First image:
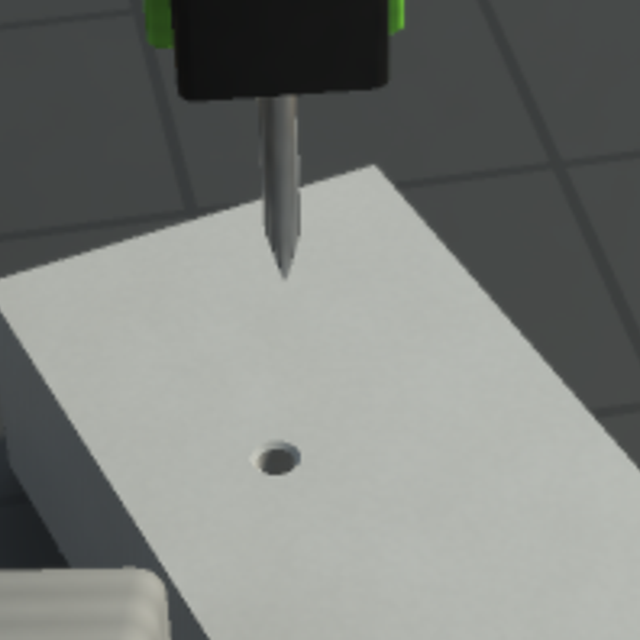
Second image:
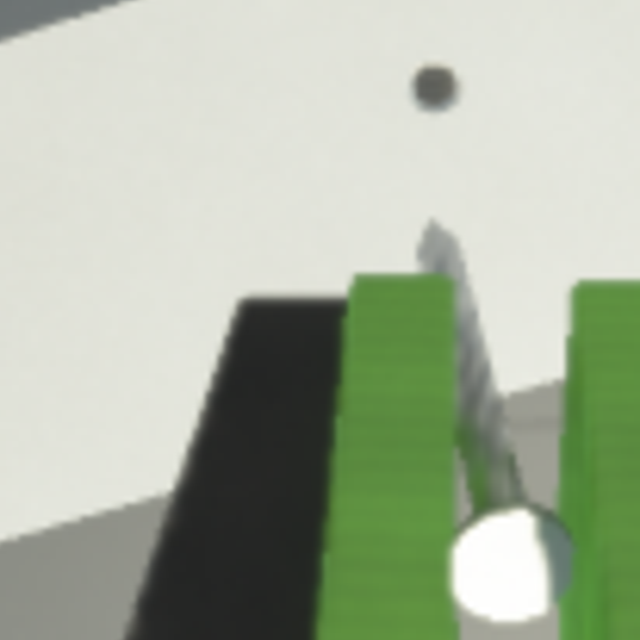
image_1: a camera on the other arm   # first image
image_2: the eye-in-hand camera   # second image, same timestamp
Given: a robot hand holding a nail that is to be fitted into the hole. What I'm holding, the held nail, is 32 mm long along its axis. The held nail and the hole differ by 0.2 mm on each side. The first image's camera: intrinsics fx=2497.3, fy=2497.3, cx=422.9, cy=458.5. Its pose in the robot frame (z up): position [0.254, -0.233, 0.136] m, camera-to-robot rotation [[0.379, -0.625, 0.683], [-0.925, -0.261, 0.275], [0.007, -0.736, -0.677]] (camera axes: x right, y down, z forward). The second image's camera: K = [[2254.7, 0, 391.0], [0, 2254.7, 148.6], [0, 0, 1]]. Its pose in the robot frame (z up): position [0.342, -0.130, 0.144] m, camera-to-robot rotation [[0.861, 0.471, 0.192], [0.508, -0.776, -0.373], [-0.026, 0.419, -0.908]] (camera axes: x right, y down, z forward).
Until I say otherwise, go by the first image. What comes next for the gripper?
Swing the nail's tail end 7 degrees closer to the camera, pivoting on its leading end. Shift the nail 1 mm left. Then slide it straight in.
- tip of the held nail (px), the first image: (285, 277)
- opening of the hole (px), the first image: (276, 458)
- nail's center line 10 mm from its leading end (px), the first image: (278, 142)
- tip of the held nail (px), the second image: (431, 220)
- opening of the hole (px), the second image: (433, 87)
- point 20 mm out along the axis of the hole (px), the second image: (430, 237)
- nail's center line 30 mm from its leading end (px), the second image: (507, 538)
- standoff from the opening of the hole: 16 mm
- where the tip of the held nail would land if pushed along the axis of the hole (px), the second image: (434, 104)
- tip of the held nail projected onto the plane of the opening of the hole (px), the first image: (292, 456)
